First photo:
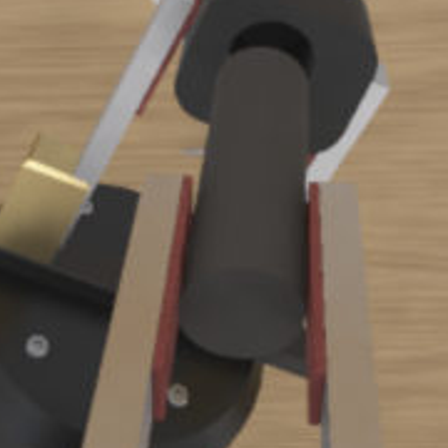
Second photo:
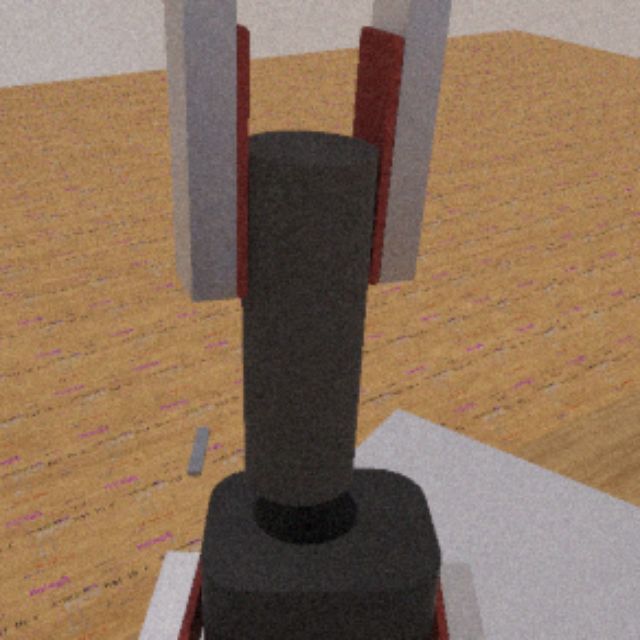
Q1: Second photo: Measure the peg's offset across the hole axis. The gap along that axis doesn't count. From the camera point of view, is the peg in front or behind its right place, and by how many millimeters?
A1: In front, 1 mm

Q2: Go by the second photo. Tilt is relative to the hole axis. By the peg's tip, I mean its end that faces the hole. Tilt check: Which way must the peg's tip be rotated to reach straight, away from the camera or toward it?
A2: The tip must be rotated 5° toward the camera.

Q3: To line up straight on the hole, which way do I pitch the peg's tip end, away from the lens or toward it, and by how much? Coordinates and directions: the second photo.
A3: Toward the lens, 5°

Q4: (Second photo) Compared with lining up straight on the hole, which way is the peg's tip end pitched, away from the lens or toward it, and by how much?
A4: Away from the lens, 5°

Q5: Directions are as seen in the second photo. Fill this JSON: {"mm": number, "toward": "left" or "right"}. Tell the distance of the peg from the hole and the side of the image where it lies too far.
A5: {"mm": 1, "toward": "left"}

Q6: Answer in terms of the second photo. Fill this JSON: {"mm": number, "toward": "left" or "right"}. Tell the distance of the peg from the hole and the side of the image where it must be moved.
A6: {"mm": 1, "toward": "right"}

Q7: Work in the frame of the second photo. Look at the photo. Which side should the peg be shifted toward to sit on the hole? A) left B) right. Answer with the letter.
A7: B
